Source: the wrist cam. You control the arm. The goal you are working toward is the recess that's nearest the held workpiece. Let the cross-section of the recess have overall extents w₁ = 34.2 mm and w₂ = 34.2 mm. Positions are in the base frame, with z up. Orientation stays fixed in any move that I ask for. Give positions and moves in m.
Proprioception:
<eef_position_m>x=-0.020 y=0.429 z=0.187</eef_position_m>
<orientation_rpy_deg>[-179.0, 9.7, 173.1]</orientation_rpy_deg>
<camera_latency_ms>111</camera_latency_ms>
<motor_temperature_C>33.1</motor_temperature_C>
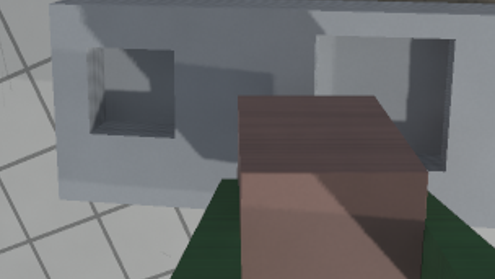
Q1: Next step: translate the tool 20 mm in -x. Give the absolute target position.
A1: x=-0.040 y=0.429 z=0.187
